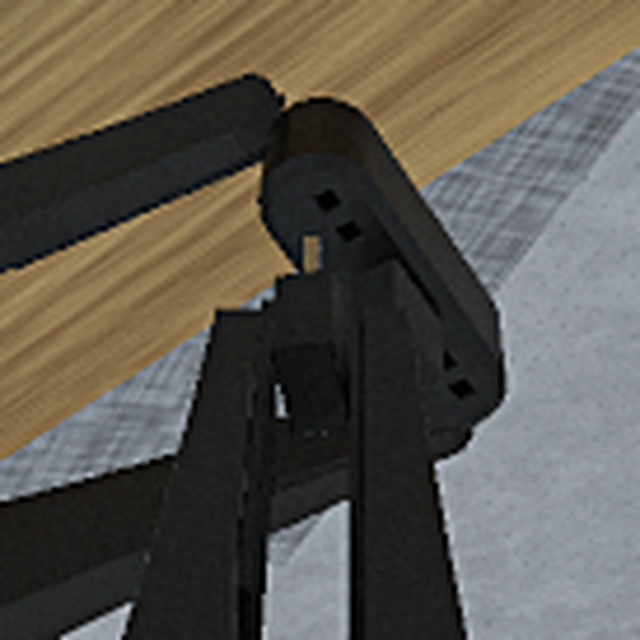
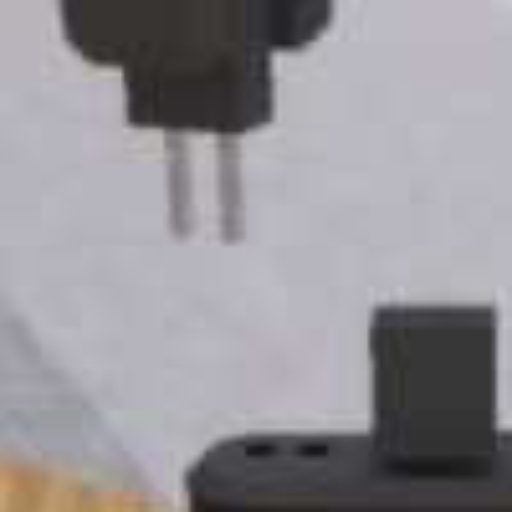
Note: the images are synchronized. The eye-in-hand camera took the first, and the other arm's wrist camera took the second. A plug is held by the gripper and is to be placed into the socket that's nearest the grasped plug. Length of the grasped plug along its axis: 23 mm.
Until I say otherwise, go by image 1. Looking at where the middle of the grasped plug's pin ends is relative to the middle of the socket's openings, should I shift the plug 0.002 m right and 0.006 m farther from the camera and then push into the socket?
No. Twist the plug 20 degrees counterclockwise, as seen from its tail end. Then make that move, and guide it straight in.
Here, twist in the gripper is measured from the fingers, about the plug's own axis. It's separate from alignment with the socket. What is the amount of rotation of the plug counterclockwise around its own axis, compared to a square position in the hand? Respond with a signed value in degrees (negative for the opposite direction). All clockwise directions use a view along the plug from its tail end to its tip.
10
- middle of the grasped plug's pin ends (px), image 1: (317, 261)
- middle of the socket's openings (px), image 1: (338, 218)
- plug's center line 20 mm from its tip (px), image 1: (312, 371)
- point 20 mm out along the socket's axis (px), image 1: (335, 312)
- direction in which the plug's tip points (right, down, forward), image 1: [0.04, -0.48, 0.88]
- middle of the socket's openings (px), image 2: (286, 448)
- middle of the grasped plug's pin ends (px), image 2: (207, 237)
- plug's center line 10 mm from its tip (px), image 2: (201, 126)
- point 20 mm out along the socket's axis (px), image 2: (277, 236)
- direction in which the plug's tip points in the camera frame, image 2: [0.01, 0.93, 0.36]
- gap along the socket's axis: 0.019 m
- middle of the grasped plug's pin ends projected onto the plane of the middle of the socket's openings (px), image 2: (219, 441)
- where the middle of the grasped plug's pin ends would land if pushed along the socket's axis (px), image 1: (321, 172)
